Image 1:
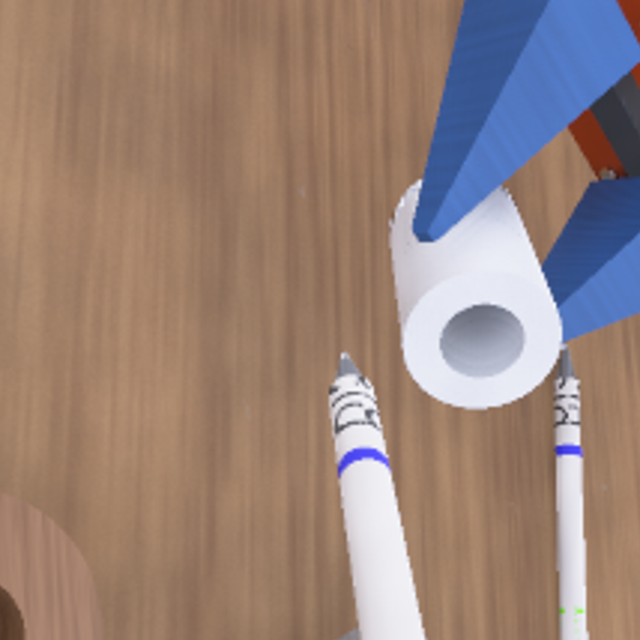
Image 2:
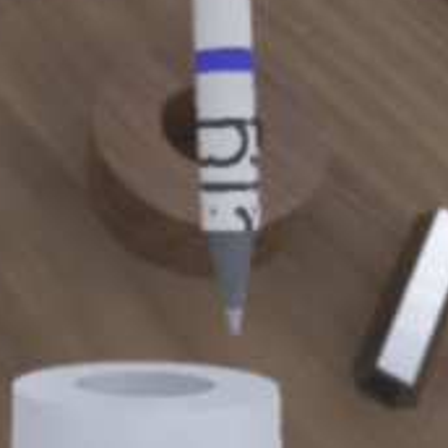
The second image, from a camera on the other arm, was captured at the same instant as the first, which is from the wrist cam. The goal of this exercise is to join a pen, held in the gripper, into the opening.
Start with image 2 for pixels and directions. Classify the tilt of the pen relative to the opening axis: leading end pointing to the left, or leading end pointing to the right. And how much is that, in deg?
1° right
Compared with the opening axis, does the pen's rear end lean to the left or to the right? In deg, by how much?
1° left
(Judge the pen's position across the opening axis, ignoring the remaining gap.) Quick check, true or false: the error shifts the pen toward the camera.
False
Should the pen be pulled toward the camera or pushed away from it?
pulled
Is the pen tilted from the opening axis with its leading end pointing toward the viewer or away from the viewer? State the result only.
away
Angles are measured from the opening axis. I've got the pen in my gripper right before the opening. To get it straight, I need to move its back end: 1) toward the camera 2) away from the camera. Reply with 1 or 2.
2
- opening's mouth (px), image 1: (482, 341)
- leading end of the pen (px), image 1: (344, 353)
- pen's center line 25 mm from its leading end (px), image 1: (357, 435)
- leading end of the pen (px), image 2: (235, 333)
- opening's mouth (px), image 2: (144, 383)
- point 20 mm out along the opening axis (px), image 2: (142, 192)
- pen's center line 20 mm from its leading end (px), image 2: (228, 177)
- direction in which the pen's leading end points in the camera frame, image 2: [0.03, 1.00, -0.08]
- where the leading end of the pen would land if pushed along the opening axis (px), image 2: (235, 354)
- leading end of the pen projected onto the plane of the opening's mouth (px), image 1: (343, 346)
